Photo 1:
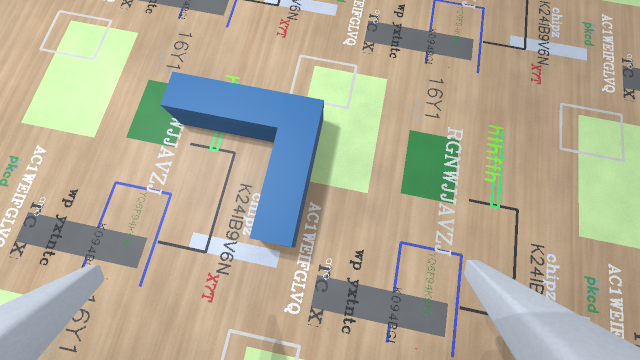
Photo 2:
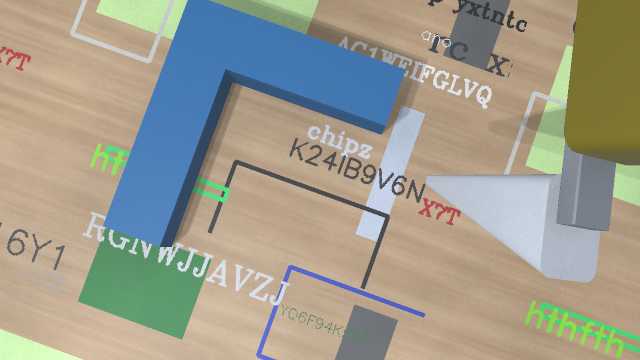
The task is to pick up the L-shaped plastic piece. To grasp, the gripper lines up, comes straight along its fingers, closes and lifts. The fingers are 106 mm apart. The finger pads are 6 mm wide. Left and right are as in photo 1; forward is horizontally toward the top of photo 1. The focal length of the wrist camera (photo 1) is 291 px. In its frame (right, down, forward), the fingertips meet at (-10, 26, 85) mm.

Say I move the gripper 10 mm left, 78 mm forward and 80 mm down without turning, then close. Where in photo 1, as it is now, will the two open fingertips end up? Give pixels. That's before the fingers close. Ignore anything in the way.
(201, 131) and (371, 130)

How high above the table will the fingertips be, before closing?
23 mm

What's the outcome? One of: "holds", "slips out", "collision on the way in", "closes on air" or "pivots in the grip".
holds
